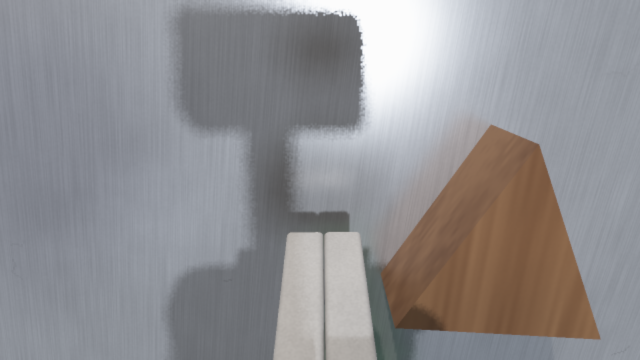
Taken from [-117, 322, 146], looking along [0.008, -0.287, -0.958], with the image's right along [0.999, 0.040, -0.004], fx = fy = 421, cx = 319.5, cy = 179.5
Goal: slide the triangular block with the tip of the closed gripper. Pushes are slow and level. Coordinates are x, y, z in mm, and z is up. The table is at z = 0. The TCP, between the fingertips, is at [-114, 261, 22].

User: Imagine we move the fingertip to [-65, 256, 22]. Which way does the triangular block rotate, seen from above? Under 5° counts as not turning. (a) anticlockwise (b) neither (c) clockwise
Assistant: a

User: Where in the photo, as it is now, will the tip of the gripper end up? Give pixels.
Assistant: [470, 271]

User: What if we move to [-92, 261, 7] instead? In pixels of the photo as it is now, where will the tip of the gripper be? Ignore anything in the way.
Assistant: [384, 235]

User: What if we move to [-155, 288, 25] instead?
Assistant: [190, 167]

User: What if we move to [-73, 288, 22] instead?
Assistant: [460, 177]

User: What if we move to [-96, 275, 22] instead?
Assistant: [381, 213]

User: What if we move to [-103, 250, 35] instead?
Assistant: [359, 303]

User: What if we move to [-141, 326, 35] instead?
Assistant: [228, 33]

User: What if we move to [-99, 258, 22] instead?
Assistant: [369, 261]
